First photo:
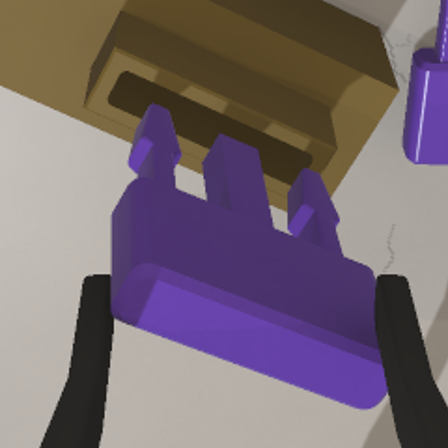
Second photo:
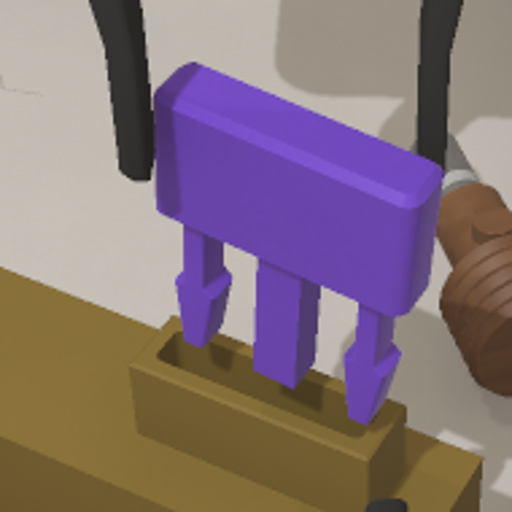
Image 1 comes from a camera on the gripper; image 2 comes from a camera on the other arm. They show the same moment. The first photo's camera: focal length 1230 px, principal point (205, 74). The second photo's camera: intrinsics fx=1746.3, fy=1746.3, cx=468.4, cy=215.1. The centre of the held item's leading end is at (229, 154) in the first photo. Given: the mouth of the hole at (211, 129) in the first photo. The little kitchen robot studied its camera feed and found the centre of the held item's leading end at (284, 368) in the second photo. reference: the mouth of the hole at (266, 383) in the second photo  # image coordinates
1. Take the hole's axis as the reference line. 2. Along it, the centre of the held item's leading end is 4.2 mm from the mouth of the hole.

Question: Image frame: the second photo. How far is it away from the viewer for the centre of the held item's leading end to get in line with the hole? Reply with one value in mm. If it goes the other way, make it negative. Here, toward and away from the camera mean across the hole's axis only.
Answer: 1.7
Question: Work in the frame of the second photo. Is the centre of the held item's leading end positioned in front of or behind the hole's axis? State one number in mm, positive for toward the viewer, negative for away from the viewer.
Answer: 1.7
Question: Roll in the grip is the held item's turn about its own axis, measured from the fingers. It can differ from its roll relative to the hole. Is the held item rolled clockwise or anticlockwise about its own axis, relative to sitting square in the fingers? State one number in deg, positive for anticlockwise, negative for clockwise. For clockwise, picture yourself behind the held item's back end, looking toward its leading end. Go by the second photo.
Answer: -28
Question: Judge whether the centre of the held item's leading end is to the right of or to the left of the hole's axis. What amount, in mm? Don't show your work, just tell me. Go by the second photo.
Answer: right, 2.2 mm
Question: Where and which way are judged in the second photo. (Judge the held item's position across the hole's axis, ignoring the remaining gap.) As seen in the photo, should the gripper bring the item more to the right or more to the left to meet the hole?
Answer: It should bring it more to the left.
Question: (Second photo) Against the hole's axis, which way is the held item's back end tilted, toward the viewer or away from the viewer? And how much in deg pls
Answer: toward, 2°
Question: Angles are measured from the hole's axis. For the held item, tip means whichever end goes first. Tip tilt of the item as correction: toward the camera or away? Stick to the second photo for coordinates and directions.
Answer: As correction, the tip should be tilted 2° toward the camera.
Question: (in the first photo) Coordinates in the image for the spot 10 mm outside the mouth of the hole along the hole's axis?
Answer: (211, 166)
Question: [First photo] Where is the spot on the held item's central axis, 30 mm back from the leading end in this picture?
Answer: (252, 292)
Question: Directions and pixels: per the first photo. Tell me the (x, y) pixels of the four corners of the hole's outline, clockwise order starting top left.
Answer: (122, 68), (315, 156), (296, 188), (104, 102)
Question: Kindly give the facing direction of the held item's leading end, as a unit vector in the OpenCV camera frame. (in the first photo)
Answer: [-0.07, -0.46, 0.89]
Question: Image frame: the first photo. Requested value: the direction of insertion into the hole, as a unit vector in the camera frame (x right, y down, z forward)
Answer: [0.00, -0.43, 0.90]
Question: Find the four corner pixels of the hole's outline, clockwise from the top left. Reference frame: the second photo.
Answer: (177, 329), (382, 409), (360, 440), (153, 357)
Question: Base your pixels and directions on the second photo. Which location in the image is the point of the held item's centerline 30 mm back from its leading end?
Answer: (294, 188)
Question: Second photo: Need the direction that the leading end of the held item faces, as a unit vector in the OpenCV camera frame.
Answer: [-0.11, 0.72, 0.69]
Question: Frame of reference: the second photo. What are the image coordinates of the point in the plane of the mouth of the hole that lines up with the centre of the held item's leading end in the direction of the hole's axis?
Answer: (285, 392)
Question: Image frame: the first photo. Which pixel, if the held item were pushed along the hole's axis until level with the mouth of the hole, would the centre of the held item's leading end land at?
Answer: (228, 139)
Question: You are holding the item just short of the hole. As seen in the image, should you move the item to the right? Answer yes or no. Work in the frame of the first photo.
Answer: No
